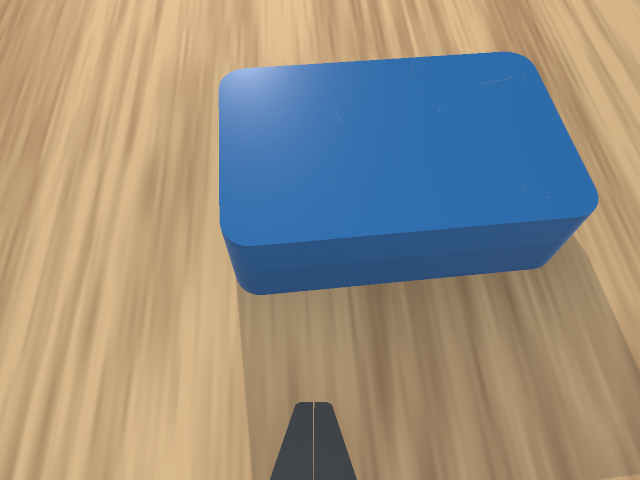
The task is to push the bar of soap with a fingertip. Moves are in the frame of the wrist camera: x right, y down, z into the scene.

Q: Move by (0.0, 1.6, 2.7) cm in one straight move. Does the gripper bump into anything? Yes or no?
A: Yes
